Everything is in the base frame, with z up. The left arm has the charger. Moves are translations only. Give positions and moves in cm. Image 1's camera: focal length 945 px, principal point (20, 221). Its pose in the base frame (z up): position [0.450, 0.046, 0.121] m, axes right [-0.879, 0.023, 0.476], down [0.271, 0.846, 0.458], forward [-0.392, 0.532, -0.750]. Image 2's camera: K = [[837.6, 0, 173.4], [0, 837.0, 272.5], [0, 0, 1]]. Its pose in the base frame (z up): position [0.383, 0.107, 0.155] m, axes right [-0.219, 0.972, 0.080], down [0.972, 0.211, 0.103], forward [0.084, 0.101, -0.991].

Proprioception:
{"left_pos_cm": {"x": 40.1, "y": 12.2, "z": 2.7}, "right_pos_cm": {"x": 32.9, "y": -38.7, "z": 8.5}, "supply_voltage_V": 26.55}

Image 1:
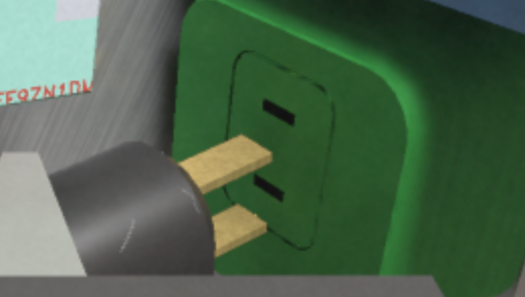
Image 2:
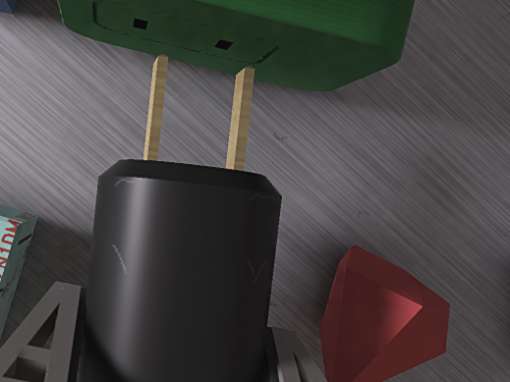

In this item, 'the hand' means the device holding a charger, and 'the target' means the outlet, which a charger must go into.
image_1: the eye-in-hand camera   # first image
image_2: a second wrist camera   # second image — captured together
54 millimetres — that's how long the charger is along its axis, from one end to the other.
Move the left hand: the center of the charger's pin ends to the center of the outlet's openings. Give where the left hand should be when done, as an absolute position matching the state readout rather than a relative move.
{"x": 39.7, "y": 11.8, "z": 2.6}
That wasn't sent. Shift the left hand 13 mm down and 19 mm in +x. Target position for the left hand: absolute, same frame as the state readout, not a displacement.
{"x": 42.0, "y": 12.2, "z": 1.4}
